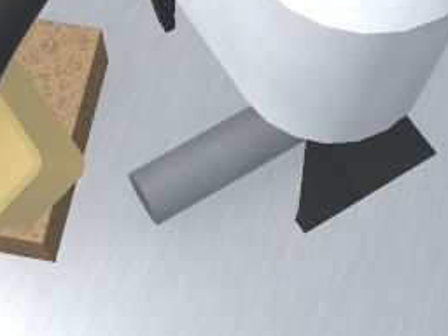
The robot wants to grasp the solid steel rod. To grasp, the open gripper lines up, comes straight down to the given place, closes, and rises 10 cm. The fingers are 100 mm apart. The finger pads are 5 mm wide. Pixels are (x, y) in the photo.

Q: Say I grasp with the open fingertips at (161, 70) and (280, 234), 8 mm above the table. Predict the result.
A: It's held firmly, and lifts cleanly.
